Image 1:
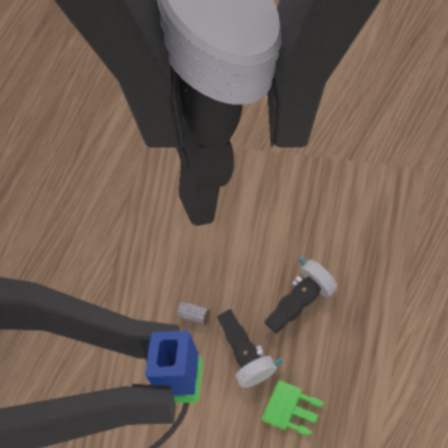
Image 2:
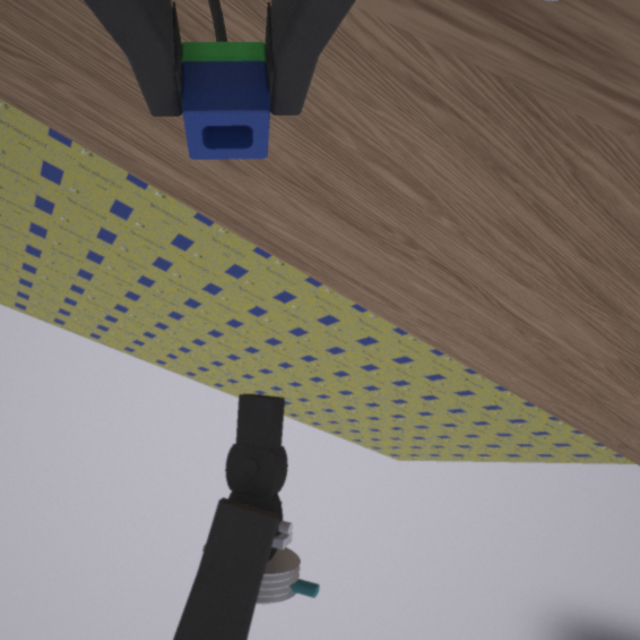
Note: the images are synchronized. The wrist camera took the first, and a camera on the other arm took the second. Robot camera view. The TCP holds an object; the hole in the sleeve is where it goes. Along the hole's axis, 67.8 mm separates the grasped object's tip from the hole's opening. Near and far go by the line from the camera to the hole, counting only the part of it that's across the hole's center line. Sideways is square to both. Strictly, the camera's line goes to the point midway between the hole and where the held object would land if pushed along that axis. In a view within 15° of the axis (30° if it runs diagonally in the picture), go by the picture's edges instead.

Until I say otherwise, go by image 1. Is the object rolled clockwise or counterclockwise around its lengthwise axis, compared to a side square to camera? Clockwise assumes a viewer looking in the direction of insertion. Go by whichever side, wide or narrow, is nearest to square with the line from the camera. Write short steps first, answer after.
Across its tip, its midline runs from x=184, y=209 to x=207, y=205
Square to the camera, that would run from x=184, y=204 to x=208, y=210
So it's rolled about 28° counterclockwise
Final answer: Counterclockwise
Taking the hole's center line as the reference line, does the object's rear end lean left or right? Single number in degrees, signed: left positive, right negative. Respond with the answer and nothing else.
-16
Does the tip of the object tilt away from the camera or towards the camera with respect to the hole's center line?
Away
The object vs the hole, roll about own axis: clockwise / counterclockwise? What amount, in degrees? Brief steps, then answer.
Across its tip, its midline runs from x=184, y=209 to x=207, y=205
Matched to the hole, that would run from x=184, y=205 to x=208, y=210
So it's rolled about 26° counterclockwise
Final answer: Counterclockwise, 26°
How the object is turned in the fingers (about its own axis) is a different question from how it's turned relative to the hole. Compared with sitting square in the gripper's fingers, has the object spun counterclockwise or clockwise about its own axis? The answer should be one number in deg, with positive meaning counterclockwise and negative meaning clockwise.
+20
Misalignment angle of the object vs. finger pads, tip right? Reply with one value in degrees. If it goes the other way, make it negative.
-11
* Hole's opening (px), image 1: x=167, y=352
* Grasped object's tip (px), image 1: x=196, y=207
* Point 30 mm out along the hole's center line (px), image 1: x=143, y=307
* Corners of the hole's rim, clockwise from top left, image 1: x=159, y=339, x=178, y=338, x=175, y=366, x=155, y=367
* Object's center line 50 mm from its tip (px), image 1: x=215, y=55
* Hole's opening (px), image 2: x=227, y=137
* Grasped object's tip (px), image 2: x=261, y=396
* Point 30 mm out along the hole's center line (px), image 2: x=232, y=232
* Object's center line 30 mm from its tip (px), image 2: x=255, y=489
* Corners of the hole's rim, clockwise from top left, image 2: x=200, y=125, x=253, y=125, x=252, y=148, x=203, y=149
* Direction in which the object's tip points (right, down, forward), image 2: [0.07, -0.99, -0.12]
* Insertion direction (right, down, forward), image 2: [-0.06, -0.97, 0.22]
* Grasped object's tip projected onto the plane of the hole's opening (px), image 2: x=251, y=205
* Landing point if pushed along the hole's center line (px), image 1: x=237, y=336
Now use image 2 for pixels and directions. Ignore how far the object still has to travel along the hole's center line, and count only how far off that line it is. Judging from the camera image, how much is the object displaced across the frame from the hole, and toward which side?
6.1 mm toward the right
